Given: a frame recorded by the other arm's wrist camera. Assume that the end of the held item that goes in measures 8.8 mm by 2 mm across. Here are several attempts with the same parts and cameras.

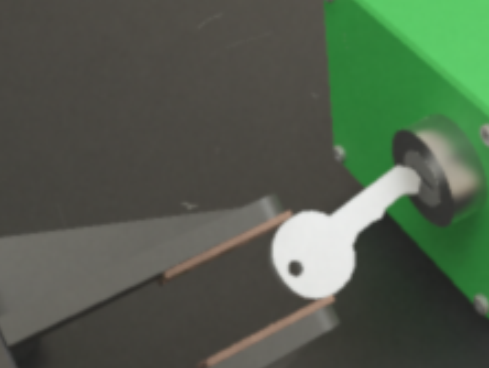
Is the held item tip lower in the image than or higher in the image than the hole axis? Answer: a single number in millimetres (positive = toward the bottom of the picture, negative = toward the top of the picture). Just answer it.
-1.4
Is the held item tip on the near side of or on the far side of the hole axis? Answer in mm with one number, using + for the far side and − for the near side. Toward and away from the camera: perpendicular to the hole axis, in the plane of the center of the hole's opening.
-2.7
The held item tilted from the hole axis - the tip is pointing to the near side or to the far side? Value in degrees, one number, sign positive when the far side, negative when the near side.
8
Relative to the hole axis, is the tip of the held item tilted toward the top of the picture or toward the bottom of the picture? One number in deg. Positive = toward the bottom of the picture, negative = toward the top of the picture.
-10

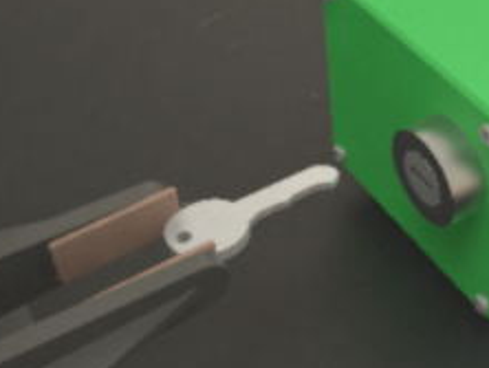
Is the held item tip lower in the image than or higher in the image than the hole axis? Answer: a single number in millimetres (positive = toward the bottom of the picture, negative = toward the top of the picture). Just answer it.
-10.3
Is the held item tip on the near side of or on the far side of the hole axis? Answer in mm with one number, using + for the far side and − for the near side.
2.9
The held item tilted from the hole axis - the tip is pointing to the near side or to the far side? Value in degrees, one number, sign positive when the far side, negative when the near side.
0
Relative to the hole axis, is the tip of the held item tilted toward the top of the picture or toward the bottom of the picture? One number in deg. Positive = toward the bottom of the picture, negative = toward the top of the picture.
1

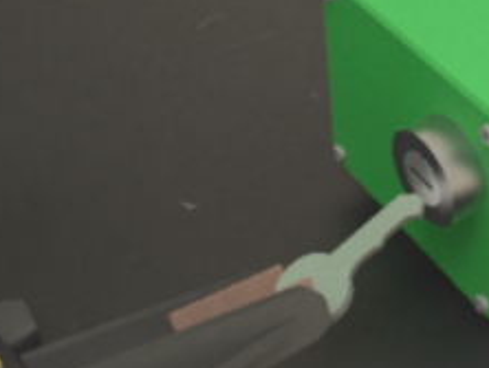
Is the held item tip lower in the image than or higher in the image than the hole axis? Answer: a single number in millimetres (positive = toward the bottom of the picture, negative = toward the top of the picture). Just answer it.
4.4
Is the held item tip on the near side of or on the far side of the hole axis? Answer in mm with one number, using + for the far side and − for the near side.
5.2
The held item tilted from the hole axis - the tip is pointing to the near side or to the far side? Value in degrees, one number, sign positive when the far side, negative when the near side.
-17
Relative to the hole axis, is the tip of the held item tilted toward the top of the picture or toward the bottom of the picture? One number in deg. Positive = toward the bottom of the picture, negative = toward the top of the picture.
-14

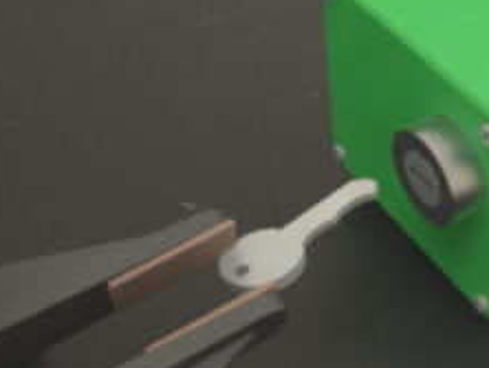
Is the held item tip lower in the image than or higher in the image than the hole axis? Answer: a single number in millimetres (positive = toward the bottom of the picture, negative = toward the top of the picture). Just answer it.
-4.0
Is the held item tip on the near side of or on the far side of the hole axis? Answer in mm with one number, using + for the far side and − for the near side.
1.0
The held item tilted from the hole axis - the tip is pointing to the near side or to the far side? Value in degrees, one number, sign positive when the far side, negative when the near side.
6
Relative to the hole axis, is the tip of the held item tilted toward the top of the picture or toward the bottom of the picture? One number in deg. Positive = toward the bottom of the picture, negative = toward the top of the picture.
-8

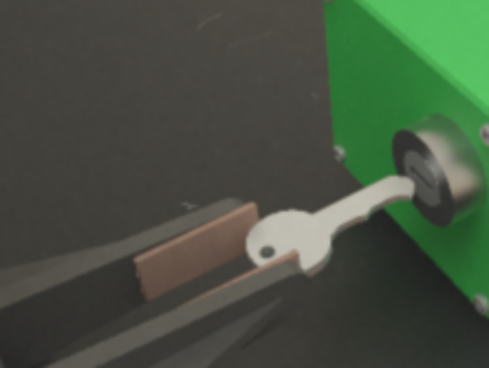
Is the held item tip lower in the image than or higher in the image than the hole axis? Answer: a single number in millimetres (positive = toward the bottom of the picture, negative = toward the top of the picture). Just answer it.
0.1
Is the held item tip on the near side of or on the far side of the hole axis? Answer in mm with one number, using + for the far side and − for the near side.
0.0
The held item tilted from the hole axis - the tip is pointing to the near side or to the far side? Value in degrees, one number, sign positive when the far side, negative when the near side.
0
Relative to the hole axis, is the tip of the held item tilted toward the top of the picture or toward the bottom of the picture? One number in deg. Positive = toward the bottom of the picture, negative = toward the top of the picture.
0

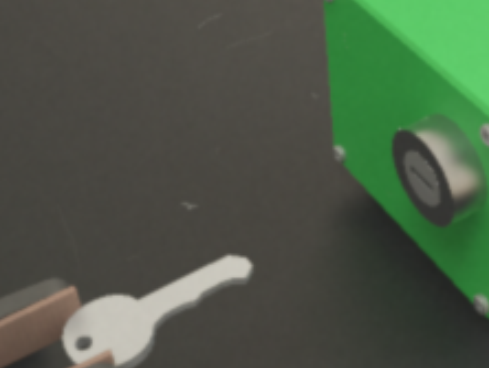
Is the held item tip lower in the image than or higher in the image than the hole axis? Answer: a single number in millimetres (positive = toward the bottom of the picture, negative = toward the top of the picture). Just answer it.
0.0
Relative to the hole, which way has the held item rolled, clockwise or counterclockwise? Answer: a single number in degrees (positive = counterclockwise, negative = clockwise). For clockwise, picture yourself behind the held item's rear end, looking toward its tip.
0
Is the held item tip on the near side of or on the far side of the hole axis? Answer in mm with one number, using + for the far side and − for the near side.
0.0
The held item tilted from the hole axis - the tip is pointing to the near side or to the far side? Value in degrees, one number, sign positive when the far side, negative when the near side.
0
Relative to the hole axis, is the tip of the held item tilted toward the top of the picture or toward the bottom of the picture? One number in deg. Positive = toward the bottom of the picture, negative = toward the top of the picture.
0
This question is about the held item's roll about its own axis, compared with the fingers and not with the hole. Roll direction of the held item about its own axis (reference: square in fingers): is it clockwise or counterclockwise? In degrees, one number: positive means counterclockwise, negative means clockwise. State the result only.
0

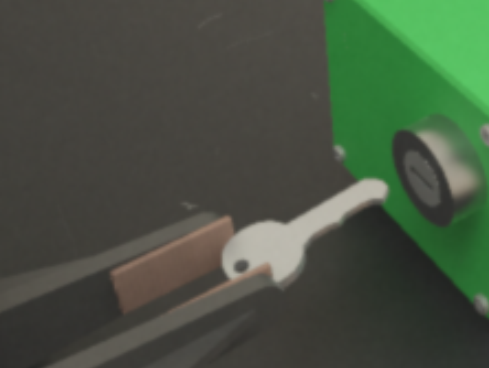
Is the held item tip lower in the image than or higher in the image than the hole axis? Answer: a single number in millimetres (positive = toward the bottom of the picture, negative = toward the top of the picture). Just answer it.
-2.3
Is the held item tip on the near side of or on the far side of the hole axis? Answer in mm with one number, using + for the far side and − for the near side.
3.6
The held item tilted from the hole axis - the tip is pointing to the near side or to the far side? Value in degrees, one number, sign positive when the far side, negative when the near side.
-6
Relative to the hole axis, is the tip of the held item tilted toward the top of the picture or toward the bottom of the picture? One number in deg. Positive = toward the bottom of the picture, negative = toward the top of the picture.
-4

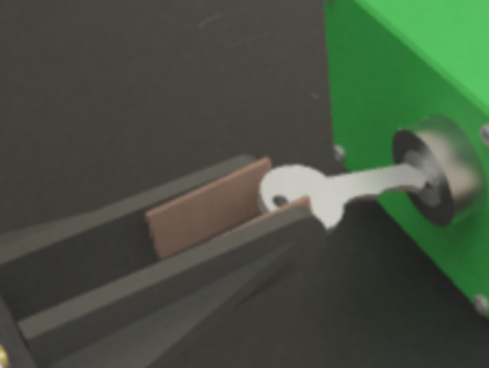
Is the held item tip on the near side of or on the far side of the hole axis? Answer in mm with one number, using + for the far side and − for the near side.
-1.9
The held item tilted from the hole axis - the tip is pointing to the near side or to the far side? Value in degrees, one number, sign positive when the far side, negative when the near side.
13
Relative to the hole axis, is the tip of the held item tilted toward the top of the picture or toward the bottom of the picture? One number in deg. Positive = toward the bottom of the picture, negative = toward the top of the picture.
13
